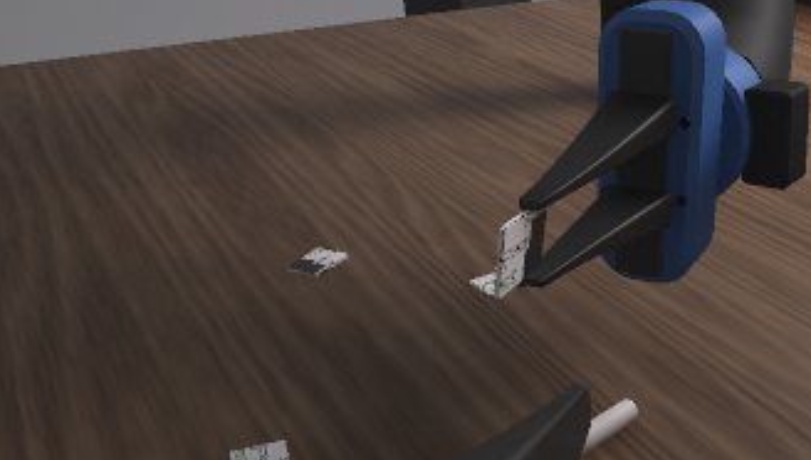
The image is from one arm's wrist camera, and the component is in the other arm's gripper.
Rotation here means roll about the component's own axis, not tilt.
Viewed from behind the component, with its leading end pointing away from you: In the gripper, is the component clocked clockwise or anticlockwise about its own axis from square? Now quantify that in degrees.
Anticlockwise, 8 degrees
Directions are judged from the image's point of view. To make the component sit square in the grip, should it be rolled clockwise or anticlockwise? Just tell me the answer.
Anticlockwise
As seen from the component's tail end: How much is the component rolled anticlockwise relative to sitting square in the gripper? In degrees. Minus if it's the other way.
8
